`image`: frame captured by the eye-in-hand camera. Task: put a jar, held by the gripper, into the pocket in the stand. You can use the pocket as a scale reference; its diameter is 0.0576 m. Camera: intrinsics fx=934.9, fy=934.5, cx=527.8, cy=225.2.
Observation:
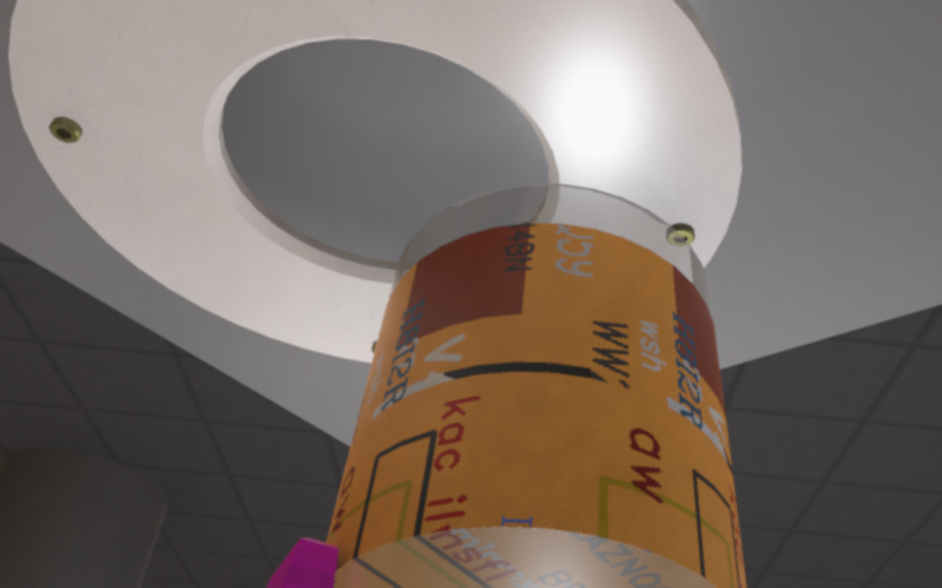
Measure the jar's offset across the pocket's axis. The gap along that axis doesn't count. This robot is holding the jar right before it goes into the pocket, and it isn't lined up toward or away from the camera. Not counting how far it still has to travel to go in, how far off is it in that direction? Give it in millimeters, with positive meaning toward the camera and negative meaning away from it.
-11.8 mm
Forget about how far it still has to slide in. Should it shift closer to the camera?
Yes
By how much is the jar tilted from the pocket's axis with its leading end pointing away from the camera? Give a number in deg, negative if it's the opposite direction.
+9
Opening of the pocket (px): (382, 178)
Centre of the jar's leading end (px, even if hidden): (550, 300)
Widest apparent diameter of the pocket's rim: 338 px
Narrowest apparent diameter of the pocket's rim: 222 px
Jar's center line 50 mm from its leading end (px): (534, 559)
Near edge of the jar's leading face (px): (579, 188)
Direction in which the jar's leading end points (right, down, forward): [0.06, -0.65, 0.76]
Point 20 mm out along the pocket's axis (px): (359, 269)
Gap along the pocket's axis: 11.6 mm
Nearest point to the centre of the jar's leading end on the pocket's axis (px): (369, 229)
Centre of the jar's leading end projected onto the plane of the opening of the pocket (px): (554, 249)
